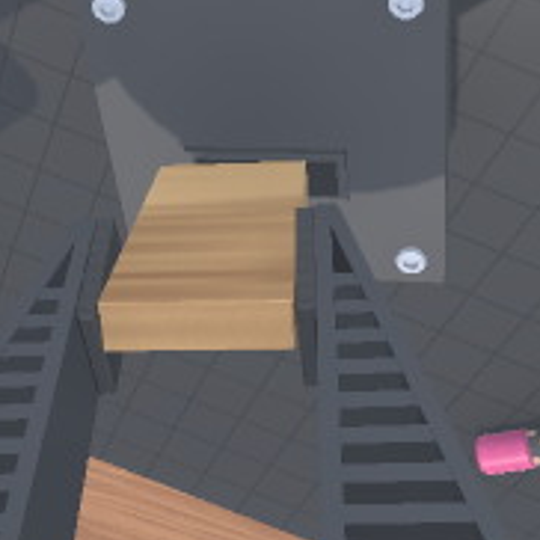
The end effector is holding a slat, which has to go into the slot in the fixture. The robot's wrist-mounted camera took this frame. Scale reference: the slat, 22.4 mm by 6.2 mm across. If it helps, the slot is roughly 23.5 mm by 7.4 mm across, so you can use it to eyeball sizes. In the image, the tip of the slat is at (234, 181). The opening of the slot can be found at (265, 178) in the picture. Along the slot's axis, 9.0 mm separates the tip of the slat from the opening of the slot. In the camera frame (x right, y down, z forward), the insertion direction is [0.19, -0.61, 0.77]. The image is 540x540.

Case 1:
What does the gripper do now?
Tilt the slat's rear end 19 degrees away from the camera, pivoting on its leading end. Move the slat 4.7 mm right and 5.2 mm away from the camera. Then push it straight in.

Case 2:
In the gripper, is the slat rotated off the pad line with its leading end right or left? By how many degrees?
1 degree right
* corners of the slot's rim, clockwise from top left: (193, 159), (336, 161), (338, 197), (199, 193)
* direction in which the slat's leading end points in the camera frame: [0.12, -0.33, 0.94]
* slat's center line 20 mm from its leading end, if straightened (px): (209, 271)
